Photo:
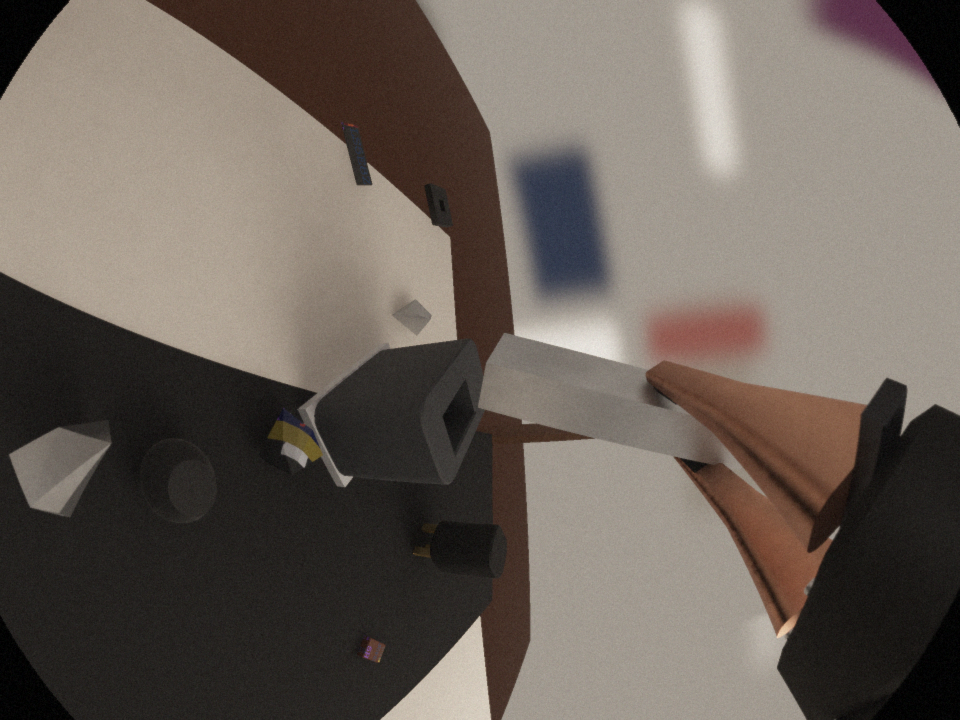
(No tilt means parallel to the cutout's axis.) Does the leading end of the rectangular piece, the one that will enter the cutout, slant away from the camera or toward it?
toward
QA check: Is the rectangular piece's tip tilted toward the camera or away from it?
The tip is tilted 10° toward the camera.
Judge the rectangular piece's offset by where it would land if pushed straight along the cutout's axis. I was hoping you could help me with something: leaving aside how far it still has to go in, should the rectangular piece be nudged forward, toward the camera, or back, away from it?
back
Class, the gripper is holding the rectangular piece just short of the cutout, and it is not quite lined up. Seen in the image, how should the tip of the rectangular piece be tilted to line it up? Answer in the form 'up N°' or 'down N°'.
down 19°
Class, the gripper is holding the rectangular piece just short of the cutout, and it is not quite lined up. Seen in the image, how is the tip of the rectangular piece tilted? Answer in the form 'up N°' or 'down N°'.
up 19°
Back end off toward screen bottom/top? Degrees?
Toward screen bottom, 19°
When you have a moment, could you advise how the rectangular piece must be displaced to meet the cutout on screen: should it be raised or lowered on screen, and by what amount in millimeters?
Lowered, 21.4 mm
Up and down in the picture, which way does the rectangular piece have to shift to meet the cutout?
Down
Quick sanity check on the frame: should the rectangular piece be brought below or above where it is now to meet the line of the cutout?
Below
